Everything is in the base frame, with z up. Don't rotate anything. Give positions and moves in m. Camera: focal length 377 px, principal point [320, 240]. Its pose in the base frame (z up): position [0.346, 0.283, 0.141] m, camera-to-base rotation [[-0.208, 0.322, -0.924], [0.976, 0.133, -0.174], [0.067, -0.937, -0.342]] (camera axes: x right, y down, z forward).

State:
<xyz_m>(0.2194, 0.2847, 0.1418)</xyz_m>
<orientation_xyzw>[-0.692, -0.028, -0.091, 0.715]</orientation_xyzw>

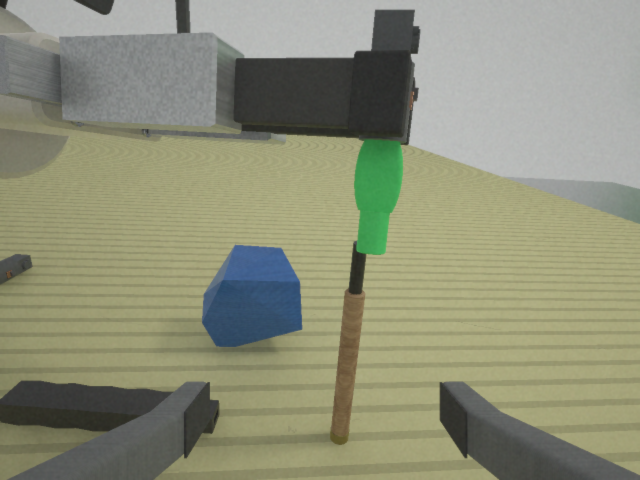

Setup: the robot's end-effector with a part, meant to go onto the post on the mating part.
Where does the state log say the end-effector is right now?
(0.2194, 0.2847, 0.1418)
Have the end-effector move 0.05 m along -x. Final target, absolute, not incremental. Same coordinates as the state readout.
(0.1694, 0.2847, 0.1418)
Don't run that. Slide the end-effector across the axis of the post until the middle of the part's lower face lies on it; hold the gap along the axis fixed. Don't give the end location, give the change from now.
(-0.0098, -0.0044, 0.0000)
